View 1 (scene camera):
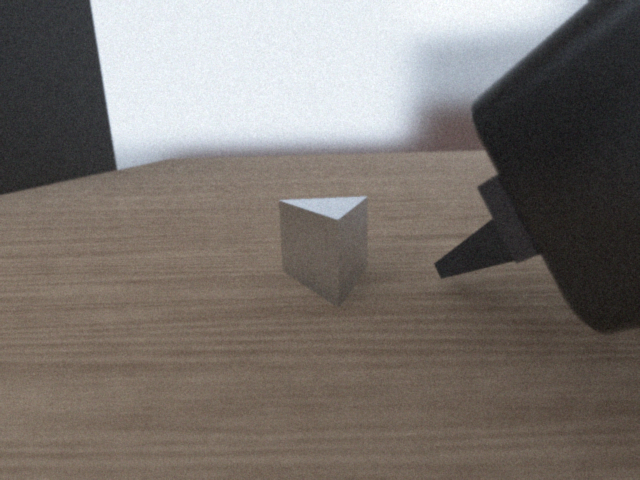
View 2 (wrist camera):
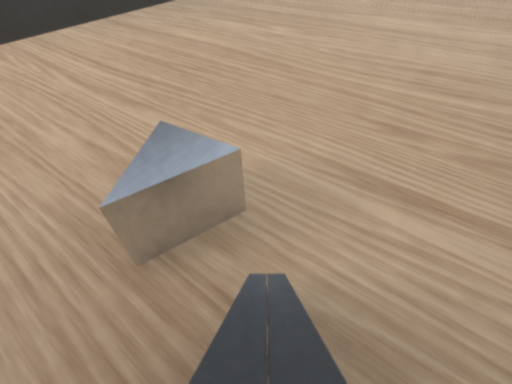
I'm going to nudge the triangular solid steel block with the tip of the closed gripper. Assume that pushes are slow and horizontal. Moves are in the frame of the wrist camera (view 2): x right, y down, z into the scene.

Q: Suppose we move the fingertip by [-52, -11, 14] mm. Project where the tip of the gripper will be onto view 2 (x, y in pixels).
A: [134, 242]

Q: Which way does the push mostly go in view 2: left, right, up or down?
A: left

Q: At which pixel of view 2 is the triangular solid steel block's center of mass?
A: [181, 187]

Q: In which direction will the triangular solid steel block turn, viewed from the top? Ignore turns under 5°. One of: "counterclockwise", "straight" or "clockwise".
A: clockwise

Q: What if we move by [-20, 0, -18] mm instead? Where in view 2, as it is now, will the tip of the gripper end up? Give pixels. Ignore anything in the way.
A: [198, 302]
